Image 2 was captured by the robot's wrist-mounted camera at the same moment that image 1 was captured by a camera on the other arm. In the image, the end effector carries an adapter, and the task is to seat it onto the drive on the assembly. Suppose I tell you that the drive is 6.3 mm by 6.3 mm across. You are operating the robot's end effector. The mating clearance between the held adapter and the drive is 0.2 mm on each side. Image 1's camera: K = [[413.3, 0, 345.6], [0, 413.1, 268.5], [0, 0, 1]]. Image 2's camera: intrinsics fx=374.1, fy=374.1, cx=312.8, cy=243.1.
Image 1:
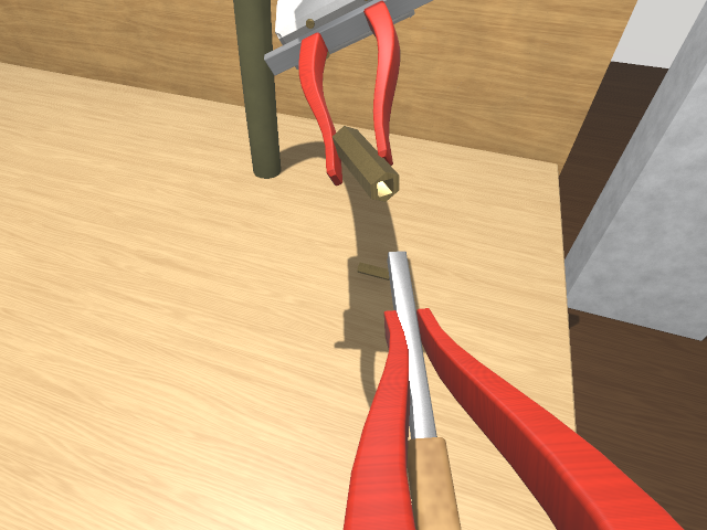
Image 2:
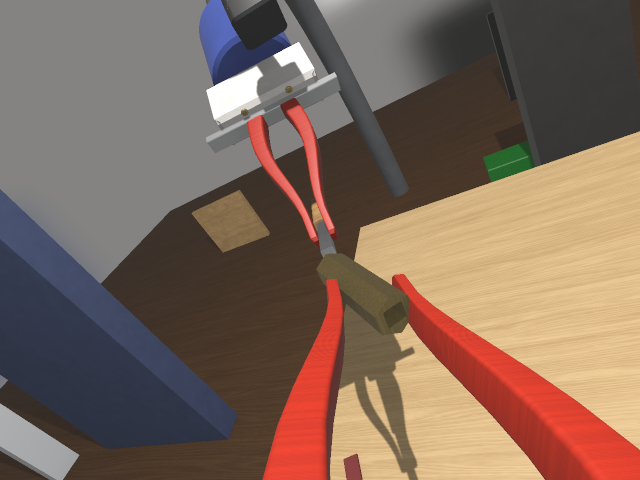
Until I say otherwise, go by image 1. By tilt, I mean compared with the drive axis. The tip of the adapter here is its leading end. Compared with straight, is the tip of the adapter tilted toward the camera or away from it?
The tip is tilted 9° toward the camera.
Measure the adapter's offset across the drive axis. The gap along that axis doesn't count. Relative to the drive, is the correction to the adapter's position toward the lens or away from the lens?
Away from the lens
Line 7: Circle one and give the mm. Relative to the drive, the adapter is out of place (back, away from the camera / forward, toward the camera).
Forward, toward the camera, 4 mm
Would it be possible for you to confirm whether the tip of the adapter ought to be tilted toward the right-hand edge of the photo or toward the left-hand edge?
It ought to be tilted toward the left-hand edge.
